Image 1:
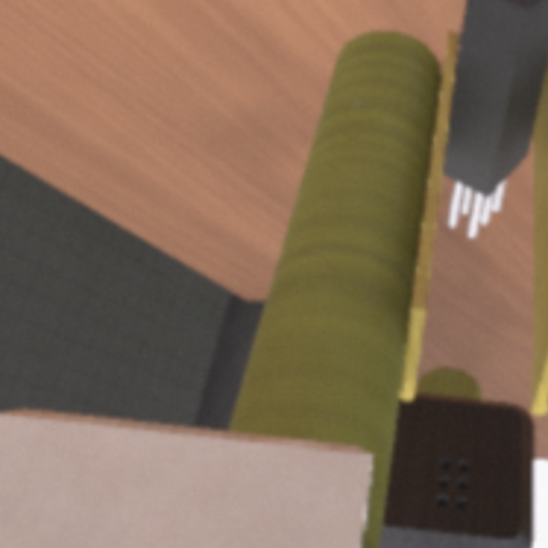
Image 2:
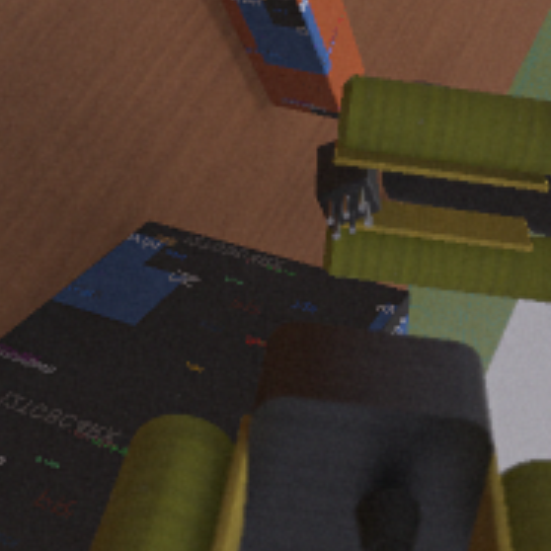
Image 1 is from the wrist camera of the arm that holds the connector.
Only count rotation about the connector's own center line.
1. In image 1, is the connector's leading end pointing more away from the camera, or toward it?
away
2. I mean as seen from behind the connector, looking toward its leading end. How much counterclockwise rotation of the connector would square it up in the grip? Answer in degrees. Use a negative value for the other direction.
29
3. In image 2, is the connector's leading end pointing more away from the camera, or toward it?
toward
